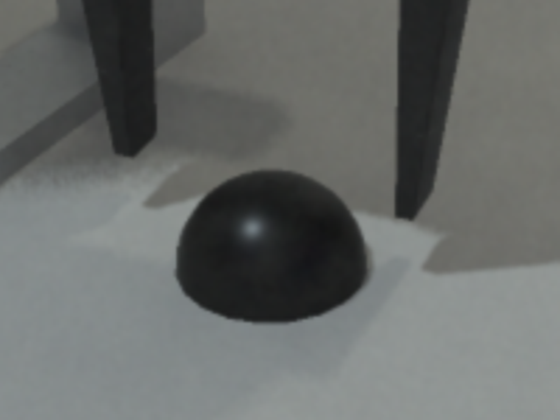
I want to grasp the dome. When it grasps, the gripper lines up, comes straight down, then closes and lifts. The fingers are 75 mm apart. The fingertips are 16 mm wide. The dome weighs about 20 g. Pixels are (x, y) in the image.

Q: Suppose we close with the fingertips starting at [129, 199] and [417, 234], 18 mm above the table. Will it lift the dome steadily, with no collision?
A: No.
